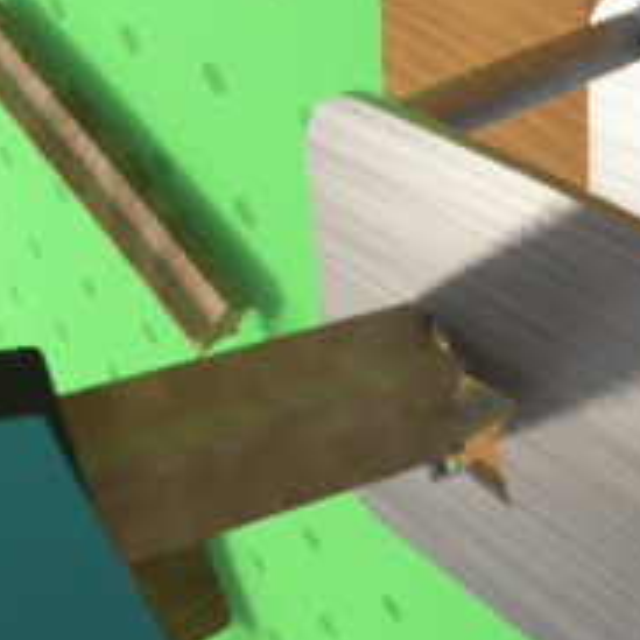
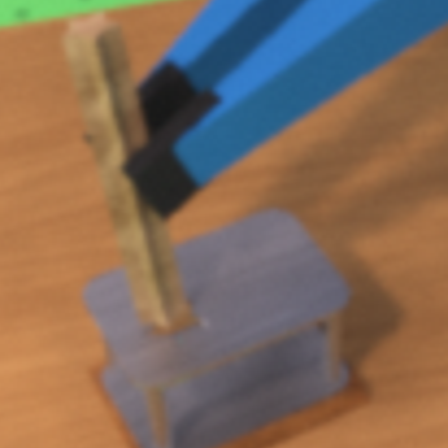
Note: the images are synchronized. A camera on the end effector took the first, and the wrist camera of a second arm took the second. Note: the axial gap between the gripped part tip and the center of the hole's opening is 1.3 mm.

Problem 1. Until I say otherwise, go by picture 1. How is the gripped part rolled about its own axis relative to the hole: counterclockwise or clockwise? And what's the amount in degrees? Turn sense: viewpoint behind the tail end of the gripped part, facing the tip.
6° counterclockwise

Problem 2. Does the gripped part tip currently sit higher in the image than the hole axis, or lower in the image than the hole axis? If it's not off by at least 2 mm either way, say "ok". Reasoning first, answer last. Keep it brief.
Tip at (424, 382), hole at (452, 416)
Gap along the axis ≈ 1.3 mm
Pushed straight in, it lands at (435, 377)
Its miss has a component of 42.5 px up in the image
Scale that way ≈ 12.14 px/mm
Offset = 42.5 / 12.14 = 3.5 mm
Answer: higher

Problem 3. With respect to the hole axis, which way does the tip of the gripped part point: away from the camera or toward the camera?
away

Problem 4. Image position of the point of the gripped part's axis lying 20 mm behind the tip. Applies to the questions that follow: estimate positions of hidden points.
(222, 444)

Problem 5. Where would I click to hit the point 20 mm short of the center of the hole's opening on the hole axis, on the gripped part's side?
(257, 518)

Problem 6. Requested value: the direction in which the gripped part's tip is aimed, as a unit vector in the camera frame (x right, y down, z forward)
[0.91, -0.24, 0.34]

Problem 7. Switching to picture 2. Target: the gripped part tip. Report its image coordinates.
(162, 313)

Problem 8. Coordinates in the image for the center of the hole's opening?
(174, 320)

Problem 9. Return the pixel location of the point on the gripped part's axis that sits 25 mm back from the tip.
(143, 237)

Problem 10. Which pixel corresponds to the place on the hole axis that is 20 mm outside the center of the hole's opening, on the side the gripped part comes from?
(166, 268)

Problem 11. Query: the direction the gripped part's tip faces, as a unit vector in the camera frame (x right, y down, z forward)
[0.09, 0.71, 0.70]

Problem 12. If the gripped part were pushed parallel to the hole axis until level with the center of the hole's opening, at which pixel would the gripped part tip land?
(163, 316)

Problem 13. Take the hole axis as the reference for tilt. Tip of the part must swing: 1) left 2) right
1

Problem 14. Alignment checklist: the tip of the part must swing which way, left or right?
left
